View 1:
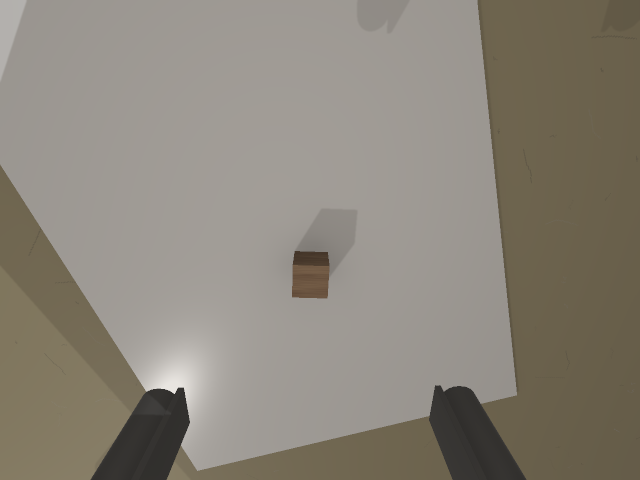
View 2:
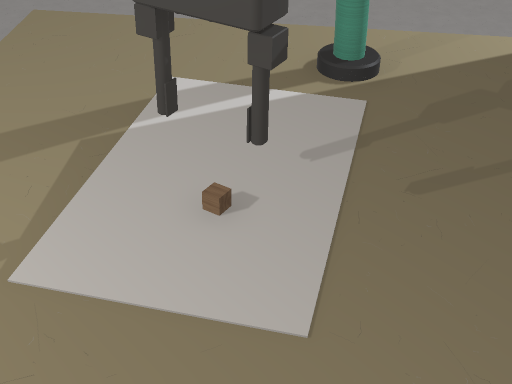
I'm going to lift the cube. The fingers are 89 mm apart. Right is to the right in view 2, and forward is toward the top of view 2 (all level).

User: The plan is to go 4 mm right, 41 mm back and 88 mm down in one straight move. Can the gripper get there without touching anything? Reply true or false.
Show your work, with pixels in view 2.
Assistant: Path of the gripper's tip: [211, 126] to [214, 226]
Height above the table: 100 mm to 12 mm
Nothing is in the way.
Answer: true
